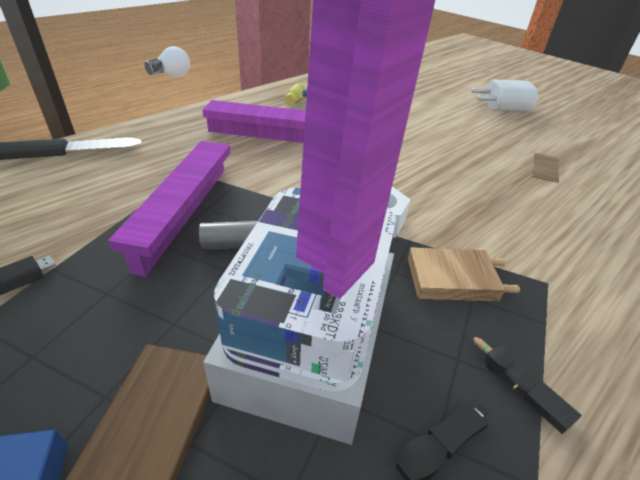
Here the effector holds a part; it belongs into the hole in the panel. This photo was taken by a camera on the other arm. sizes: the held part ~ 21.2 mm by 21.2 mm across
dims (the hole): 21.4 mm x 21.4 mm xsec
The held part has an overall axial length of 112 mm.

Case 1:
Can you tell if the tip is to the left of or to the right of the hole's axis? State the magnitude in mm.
5.2 mm right
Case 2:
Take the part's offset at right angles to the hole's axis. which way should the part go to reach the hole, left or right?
left
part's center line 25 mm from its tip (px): [339, 200]
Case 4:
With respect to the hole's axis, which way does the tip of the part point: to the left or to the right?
left
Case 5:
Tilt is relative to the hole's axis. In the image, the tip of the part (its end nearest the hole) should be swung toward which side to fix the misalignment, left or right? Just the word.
right
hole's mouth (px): [313, 281]
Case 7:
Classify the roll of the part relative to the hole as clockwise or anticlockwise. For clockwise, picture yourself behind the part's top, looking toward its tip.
clockwise
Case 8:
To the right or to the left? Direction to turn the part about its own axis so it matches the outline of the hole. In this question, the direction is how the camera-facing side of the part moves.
right
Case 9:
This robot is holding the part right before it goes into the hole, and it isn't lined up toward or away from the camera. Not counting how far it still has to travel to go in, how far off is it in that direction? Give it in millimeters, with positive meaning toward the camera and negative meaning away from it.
+1.4 mm
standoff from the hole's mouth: 9.5 mm
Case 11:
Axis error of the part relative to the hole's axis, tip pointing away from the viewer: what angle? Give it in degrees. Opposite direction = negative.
-1
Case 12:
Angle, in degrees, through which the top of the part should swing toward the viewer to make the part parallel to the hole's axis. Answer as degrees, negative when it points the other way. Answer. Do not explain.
1
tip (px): [330, 265]
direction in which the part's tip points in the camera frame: [-0.08, 0.76, 0.64]
